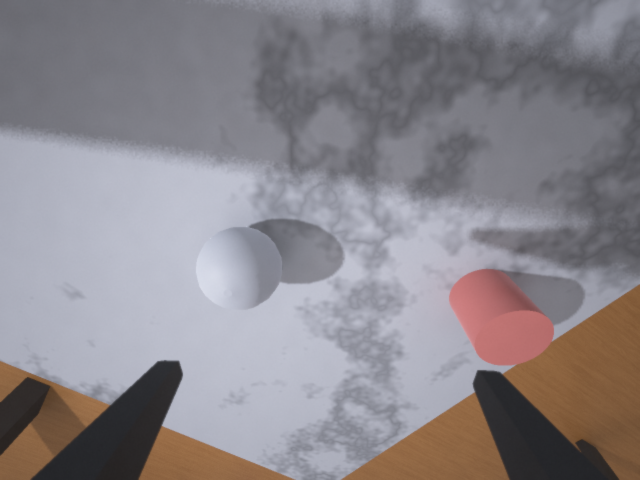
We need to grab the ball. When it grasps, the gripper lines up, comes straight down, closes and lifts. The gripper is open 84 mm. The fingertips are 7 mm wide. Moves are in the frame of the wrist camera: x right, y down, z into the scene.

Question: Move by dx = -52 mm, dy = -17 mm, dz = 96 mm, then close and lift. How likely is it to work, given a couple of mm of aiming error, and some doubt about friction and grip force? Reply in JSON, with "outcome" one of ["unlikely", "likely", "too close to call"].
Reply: {"outcome": "likely"}
